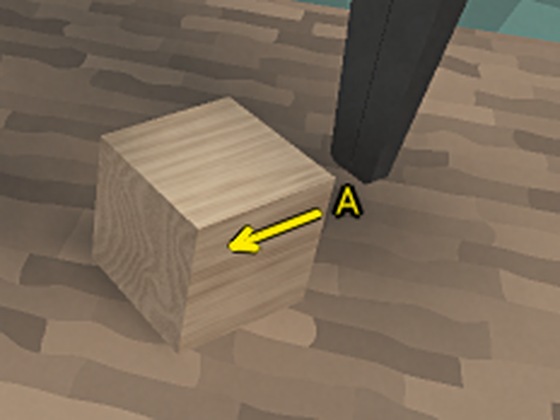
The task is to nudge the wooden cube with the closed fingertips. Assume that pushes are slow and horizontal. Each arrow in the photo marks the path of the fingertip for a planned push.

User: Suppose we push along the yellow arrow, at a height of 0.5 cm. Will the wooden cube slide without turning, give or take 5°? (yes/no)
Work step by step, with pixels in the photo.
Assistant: The push goes from (317, 213) to (233, 246).
In the photo, it goes mostly left.
The center of mass is at (204, 220). Projected to the push's height, it's at (198, 258).
The push's line passes through the center of mass.
Pushing left, through the center of mass, slides it with almost no turn.
Answer: yes
